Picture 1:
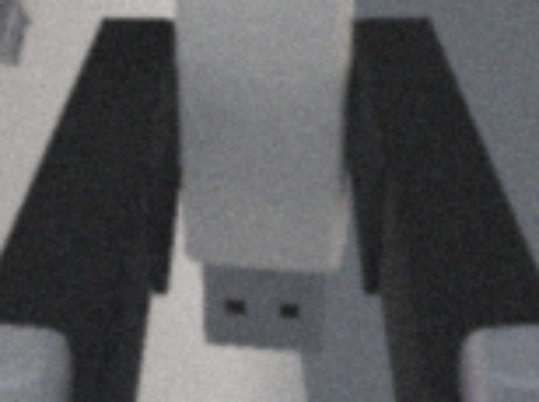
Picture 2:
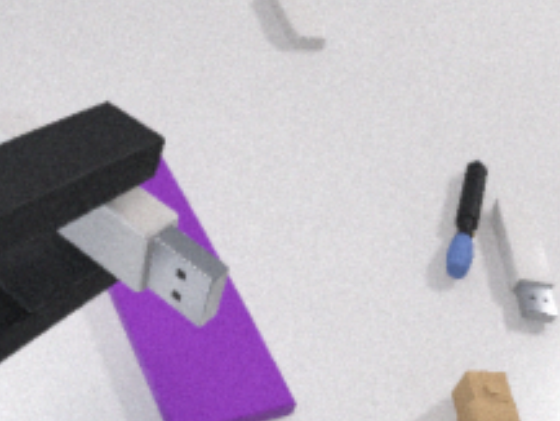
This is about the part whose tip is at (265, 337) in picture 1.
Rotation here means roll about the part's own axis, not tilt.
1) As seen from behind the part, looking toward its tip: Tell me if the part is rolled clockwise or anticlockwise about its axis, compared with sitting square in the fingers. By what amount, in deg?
Clockwise, 7°
